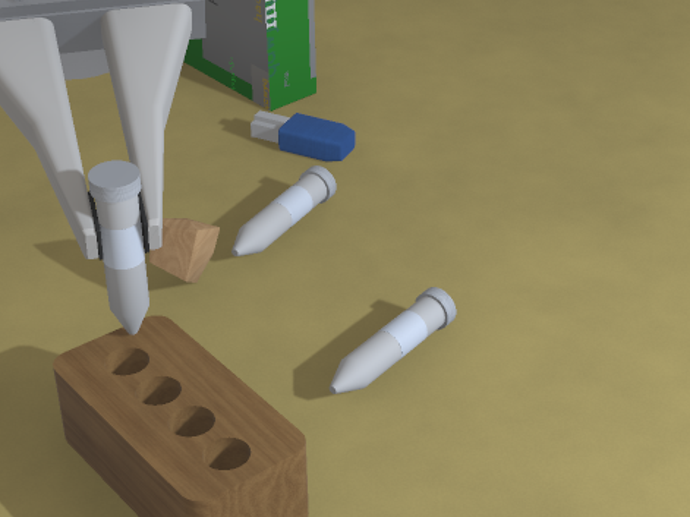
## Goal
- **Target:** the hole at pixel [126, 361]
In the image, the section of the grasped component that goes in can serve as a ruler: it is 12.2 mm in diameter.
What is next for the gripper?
Swing the grasped component's tail end 2° to the far side, pivoting on its bottom. Shift the grasped component 3.0 mm left and 12.8 mm to the near side. Then slide it straight in.
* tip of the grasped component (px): (132, 331)
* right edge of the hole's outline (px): (149, 358)
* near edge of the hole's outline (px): (128, 375)
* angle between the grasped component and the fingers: 74°
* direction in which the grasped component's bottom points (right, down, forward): [-0.06, 0.80, 0.59]
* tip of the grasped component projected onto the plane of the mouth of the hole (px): (133, 335)
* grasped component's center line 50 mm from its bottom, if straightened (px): (116, 197)
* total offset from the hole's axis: 13.1 mm
